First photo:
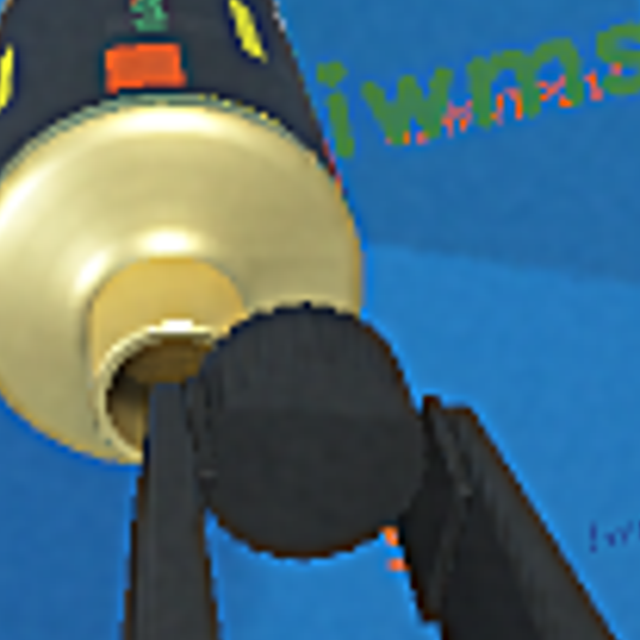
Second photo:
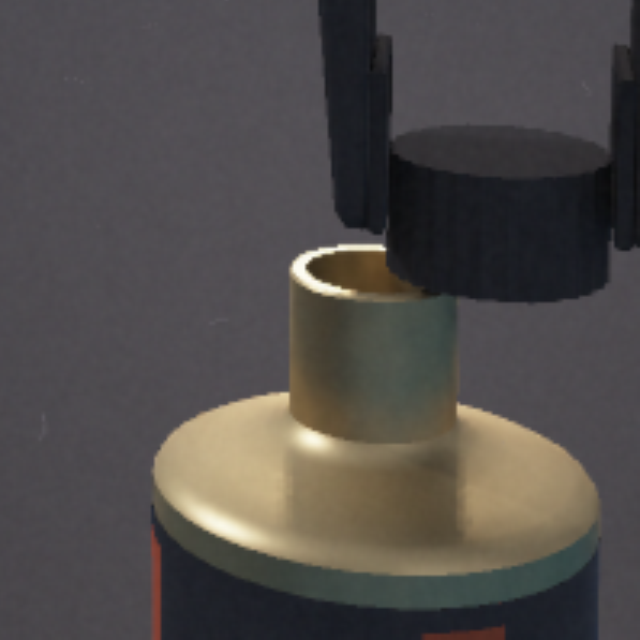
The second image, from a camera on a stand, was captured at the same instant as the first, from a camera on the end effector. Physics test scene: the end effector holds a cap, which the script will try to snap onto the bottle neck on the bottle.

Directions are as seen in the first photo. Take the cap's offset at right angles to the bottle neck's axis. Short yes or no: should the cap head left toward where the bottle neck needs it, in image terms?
Yes
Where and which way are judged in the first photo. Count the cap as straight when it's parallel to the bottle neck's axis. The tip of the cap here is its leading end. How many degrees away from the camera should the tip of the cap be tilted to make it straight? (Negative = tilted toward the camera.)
-2°
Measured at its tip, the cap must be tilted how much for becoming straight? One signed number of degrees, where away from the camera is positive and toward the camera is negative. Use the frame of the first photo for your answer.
-2°
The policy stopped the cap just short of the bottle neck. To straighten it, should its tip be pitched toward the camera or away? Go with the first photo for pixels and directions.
Its tip should be pitched toward the camera.
